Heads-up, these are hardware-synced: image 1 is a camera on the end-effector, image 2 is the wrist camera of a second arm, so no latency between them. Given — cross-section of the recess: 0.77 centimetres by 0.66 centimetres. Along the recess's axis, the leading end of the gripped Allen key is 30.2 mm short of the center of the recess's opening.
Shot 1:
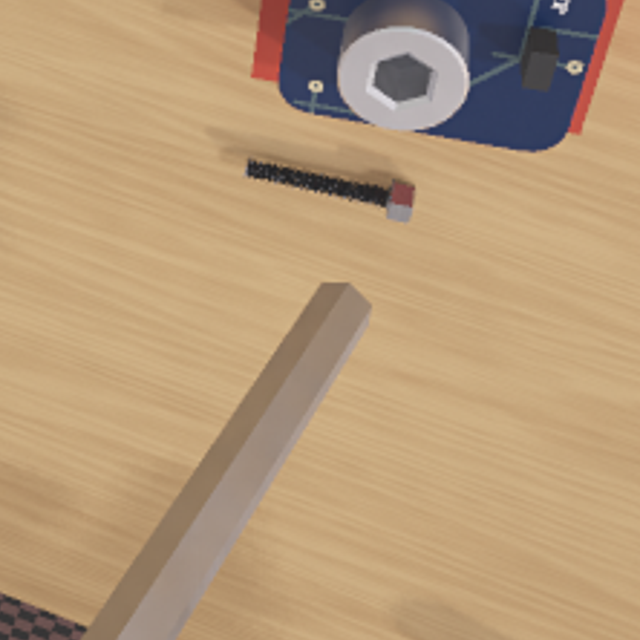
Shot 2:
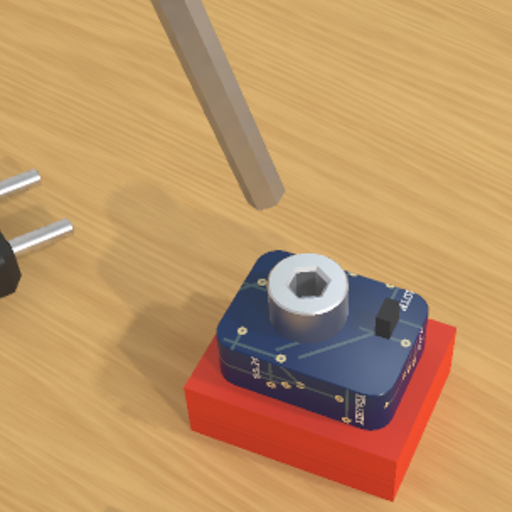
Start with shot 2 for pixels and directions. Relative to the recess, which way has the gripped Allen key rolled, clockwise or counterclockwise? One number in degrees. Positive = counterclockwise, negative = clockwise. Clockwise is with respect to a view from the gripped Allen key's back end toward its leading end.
0
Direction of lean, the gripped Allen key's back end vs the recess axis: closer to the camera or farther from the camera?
Farther
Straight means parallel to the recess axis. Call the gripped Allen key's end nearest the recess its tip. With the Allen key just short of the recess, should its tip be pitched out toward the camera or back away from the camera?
Back away from the camera
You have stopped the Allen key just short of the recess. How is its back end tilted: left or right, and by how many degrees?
Left, 18°
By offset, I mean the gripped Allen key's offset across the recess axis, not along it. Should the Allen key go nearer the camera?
No
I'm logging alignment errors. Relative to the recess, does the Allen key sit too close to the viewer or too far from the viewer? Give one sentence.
It sits too close to the viewer.
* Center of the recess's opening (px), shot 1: [401, 82]
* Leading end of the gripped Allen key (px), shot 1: [346, 301]
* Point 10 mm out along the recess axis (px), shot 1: [397, 130]
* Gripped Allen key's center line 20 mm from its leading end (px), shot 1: [265, 427]
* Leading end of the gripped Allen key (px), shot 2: [267, 198]
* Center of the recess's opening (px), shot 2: [307, 282]
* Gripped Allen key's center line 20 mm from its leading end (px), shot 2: [223, 102]
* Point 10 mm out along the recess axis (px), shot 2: [307, 247]
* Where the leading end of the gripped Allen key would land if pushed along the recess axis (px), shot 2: [273, 312]
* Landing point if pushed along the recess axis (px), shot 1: [364, 136]
